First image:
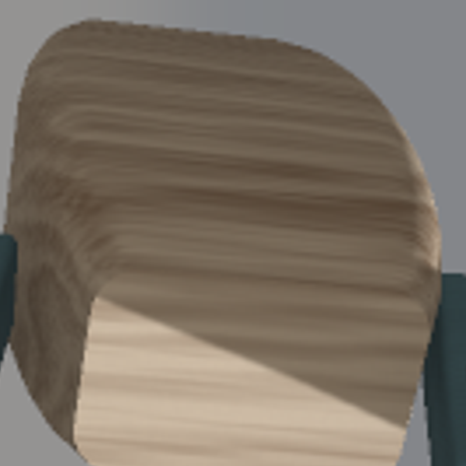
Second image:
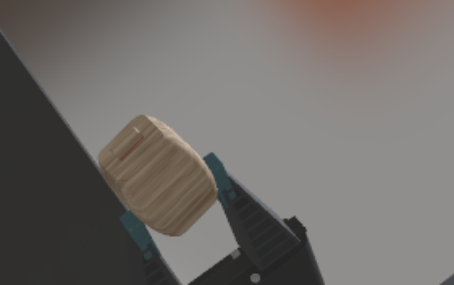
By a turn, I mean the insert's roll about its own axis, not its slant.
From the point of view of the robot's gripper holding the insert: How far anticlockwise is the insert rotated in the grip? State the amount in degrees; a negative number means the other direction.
-4
